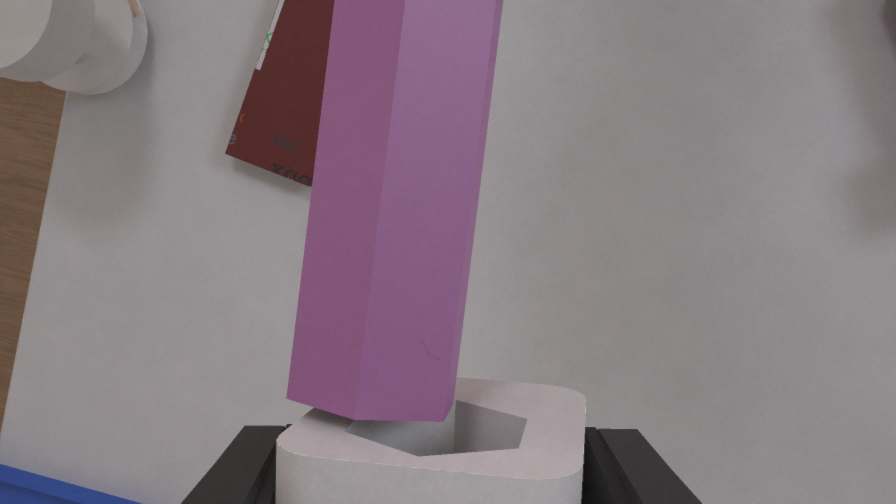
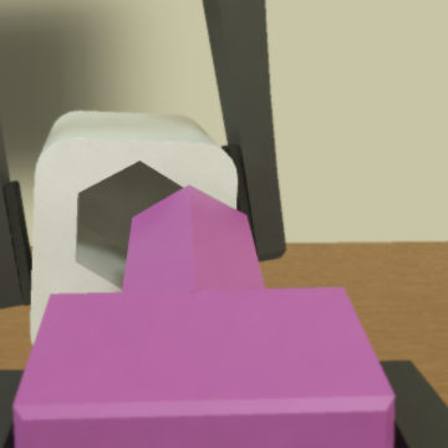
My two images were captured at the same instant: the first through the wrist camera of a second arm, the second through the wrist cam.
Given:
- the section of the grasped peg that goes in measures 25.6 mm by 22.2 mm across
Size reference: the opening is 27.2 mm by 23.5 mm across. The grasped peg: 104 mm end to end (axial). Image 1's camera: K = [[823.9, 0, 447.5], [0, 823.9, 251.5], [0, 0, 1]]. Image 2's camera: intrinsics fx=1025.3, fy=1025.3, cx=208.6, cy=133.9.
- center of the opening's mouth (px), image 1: (439, 424)
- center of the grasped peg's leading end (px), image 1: (373, 401)
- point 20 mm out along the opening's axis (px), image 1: (444, 282)
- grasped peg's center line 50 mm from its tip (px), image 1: (415, 59)
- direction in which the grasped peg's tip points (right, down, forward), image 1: [-0.12, 0.99, 0.01]
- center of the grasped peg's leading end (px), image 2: (190, 248)
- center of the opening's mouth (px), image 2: (137, 229)
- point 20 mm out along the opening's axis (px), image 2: (141, 252)
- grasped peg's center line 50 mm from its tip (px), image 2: (195, 352)
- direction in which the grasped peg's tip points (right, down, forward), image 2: [-0.03, -0.20, 0.98]
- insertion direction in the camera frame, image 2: [-0.11, -0.11, 0.99]
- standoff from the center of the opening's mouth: 0.15 cm
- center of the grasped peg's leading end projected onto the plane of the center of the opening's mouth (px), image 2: (189, 246)
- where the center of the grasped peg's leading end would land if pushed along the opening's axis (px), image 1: (372, 412)
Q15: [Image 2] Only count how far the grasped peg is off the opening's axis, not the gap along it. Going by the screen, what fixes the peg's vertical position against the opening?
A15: Bring it higher
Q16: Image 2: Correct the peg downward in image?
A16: No
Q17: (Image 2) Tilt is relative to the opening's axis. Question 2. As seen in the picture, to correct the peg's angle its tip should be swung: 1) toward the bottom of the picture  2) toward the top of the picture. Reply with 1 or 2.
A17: 1
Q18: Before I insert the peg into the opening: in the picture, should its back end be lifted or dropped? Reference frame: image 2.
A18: Lifted
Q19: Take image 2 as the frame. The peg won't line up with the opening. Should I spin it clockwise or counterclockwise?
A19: Spin it 4° clockwise.
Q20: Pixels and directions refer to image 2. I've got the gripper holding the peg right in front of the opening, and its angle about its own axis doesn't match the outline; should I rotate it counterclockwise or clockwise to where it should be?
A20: Rotate it 4° clockwise.
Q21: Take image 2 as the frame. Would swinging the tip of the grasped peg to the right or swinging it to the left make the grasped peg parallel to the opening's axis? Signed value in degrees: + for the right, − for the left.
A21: -4
